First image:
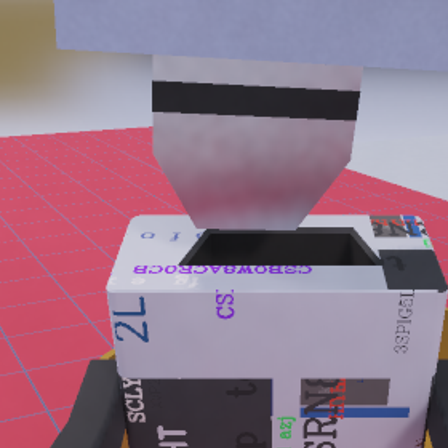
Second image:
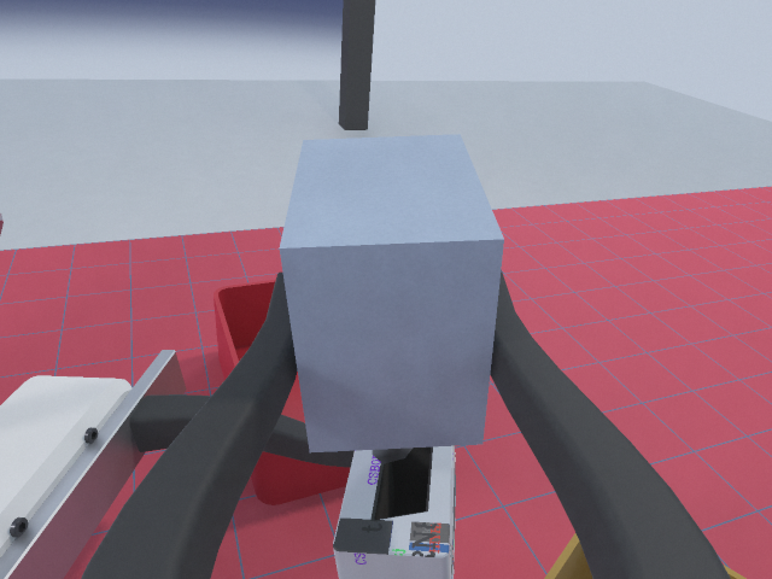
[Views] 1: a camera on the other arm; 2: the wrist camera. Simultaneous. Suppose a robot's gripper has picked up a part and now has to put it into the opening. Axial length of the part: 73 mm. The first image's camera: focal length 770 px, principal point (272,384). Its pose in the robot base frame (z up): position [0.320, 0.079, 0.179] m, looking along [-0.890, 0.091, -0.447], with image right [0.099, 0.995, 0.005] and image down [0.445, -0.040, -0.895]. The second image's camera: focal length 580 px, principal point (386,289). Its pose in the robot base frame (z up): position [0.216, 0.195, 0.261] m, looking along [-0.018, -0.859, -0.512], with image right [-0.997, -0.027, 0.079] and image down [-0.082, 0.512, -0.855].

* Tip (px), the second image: (392,441)
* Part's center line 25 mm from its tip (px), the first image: (255,38)

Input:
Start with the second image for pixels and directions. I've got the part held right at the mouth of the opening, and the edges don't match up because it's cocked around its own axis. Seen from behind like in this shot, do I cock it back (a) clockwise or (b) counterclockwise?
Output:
a

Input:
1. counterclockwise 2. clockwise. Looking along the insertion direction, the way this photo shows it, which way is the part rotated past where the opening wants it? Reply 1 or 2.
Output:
1
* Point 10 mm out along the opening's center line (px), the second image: (402,443)
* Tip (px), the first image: (243,222)
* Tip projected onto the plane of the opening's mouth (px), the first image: (244,255)
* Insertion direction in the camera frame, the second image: [0.08, 0.87, 0.49]
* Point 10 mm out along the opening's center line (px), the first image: (281,183)

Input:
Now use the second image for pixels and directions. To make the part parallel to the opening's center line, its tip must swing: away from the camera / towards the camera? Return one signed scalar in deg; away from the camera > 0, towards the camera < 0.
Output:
-5
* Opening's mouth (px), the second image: (405,472)
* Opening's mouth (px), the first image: (280,245)
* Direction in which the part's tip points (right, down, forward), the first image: [-0.08, 0.85, 0.53]

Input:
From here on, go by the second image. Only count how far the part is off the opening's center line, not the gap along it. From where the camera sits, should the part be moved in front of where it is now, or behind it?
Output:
in front

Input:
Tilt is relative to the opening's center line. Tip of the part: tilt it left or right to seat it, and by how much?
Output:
Right by 3°

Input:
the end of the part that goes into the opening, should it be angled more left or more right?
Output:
right
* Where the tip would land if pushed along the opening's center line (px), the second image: (394,455)

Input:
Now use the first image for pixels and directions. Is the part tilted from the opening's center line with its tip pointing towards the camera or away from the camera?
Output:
Towards

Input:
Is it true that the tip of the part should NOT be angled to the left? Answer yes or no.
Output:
yes

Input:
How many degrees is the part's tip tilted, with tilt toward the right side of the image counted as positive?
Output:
-5°
